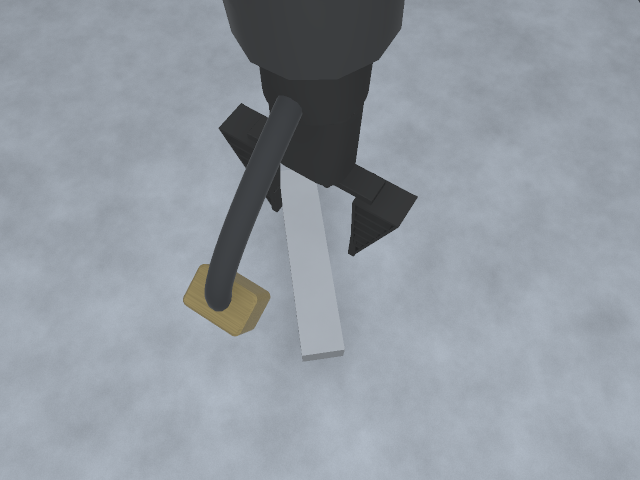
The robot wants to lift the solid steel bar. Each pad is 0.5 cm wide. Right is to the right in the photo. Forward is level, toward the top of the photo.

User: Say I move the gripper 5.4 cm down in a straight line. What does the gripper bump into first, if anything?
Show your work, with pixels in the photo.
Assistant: Path of the gripper's tip: (314, 229) to (314, 255)
Height above the table: 8.0 cm to 2.6 cm
Nothing is in the way.
Answer: Nothing
